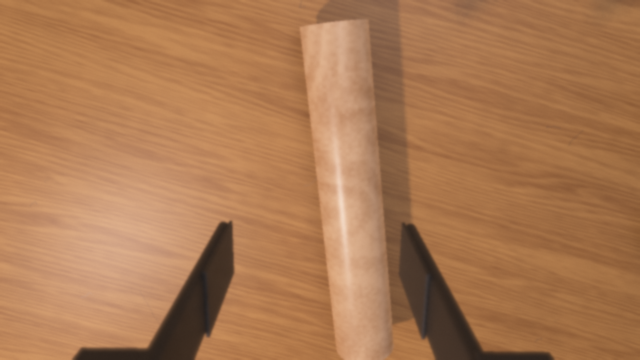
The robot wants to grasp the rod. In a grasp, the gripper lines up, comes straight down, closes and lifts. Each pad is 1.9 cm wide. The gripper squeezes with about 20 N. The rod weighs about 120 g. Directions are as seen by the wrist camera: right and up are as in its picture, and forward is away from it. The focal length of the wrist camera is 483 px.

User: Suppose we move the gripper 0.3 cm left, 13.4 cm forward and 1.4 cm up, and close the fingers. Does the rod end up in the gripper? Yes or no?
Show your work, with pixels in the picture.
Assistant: Open fingertips: [267, 193] and [358, 194]
Their height above the table: 0.8 cm
Way in: a finger hits the rod at [361, 225].
Answer: No
